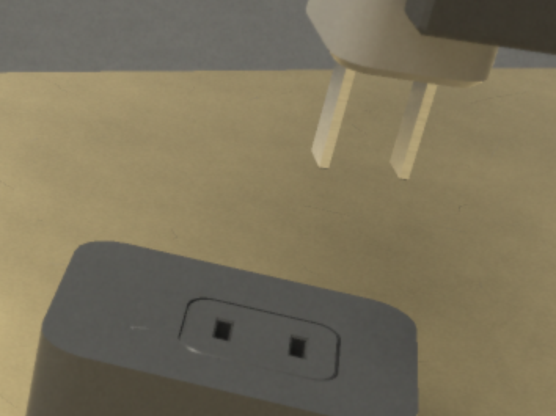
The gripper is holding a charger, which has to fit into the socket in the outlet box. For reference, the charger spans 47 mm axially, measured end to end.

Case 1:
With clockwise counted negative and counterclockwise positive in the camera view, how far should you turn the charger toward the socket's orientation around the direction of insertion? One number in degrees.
-14°

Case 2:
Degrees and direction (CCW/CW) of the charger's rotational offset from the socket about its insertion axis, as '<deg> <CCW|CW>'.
14 CCW

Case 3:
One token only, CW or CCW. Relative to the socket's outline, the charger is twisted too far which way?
CCW

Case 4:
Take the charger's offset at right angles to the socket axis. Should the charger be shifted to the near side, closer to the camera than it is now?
No

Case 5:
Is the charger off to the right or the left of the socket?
It's off to the right.

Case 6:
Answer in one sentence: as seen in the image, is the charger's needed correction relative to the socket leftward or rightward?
Its needed correction is leftward.

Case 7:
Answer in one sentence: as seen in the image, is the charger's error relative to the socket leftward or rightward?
Its error is rightward.
